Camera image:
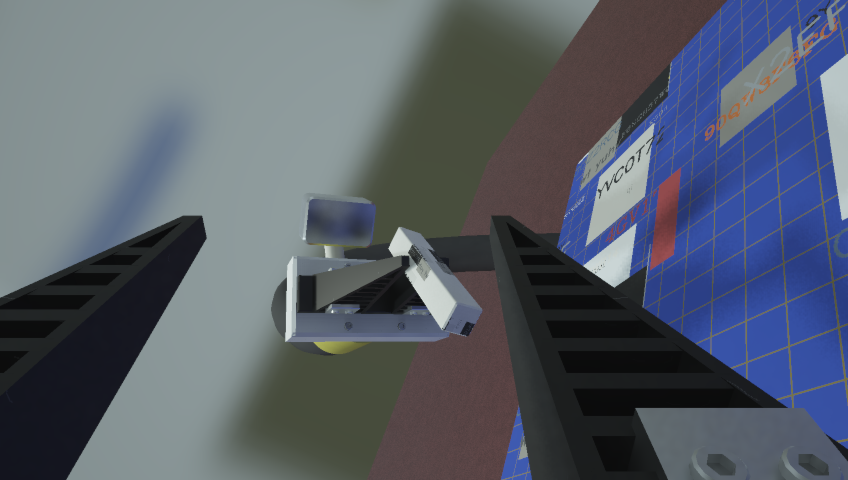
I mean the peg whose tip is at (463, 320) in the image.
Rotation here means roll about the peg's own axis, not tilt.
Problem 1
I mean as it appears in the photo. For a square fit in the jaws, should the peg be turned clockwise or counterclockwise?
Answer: Counterclockwise
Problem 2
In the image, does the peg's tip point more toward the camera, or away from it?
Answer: Toward
